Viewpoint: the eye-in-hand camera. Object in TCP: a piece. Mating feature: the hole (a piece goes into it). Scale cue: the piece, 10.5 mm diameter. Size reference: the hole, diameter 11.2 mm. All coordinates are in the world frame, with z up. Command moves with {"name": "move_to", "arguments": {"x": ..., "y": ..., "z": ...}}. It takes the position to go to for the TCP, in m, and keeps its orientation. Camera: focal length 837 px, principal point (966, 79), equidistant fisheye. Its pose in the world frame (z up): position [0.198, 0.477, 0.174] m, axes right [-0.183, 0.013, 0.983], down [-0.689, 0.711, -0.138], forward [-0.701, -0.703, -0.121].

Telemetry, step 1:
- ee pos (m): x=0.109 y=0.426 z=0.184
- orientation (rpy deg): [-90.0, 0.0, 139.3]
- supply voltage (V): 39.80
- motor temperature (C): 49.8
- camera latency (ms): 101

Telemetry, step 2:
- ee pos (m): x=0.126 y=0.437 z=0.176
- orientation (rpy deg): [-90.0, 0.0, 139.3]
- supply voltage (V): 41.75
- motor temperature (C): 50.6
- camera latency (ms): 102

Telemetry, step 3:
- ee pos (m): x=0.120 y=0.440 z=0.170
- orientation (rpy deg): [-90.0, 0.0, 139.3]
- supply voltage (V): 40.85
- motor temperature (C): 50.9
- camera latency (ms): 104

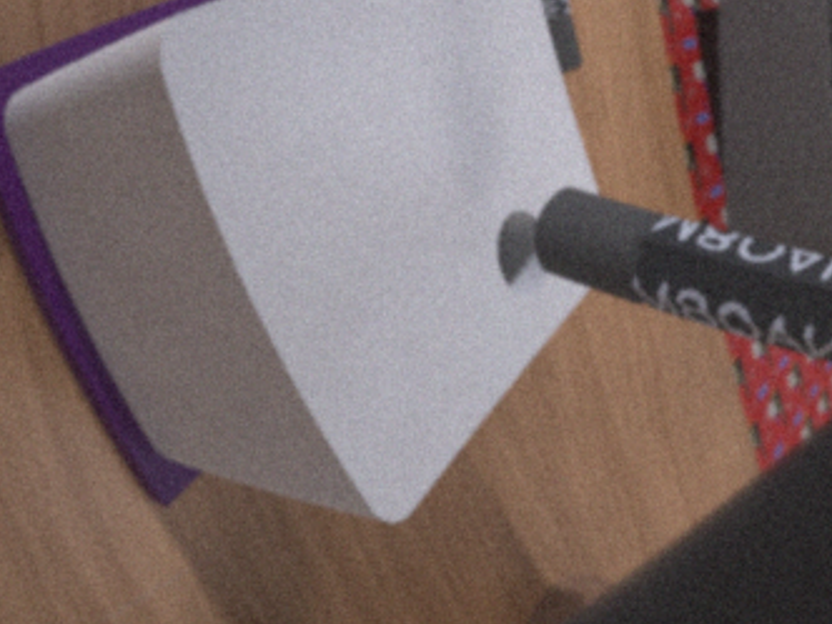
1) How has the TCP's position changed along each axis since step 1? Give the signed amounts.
x=0.011 y=0.014 z=-0.014
